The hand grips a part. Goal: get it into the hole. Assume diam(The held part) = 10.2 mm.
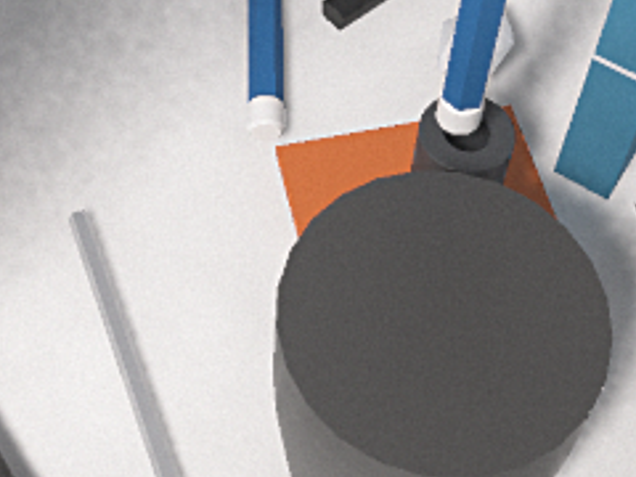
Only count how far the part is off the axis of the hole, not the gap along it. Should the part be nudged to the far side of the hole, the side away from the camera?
Yes

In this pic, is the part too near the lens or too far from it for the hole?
Too near

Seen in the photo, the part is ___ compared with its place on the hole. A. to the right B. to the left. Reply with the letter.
B
